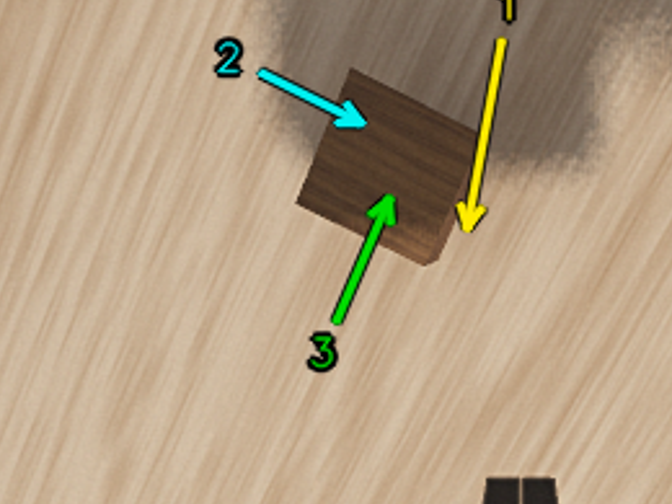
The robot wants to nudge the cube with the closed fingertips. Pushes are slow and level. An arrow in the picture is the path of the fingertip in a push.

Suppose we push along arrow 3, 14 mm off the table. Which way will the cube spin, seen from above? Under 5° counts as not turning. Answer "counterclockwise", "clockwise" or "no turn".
no turn
